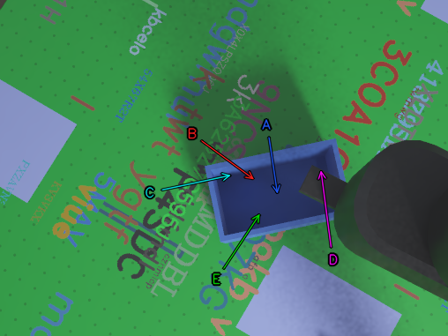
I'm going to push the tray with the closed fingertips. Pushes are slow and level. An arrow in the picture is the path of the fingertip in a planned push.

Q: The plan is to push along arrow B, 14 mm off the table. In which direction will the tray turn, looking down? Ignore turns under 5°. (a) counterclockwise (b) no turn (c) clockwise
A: a
